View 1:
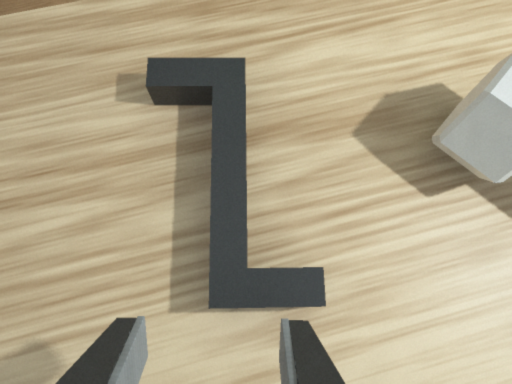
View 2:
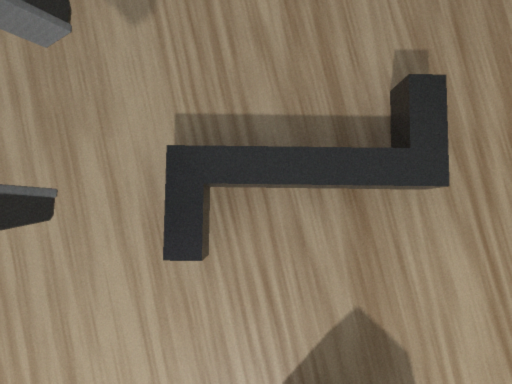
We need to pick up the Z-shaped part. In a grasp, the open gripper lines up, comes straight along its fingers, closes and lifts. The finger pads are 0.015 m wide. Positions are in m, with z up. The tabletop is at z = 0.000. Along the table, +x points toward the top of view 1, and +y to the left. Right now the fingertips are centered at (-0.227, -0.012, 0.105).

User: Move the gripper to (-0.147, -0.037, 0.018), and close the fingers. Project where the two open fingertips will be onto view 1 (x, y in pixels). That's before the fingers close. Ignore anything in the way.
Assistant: (238, 178) and (307, 179)

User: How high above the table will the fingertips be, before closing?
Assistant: 0.018 m

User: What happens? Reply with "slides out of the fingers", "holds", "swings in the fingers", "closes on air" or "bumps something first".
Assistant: bumps something first
